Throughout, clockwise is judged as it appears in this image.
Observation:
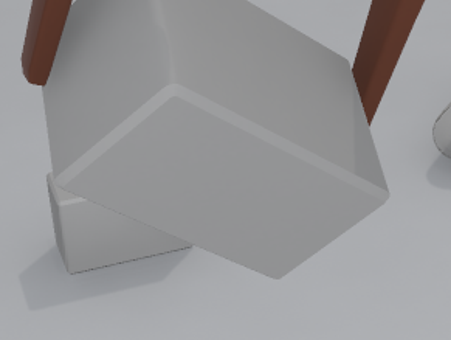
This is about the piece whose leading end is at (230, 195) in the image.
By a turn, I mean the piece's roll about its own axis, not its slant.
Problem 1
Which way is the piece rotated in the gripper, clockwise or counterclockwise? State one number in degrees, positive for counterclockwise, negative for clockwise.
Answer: -20.0
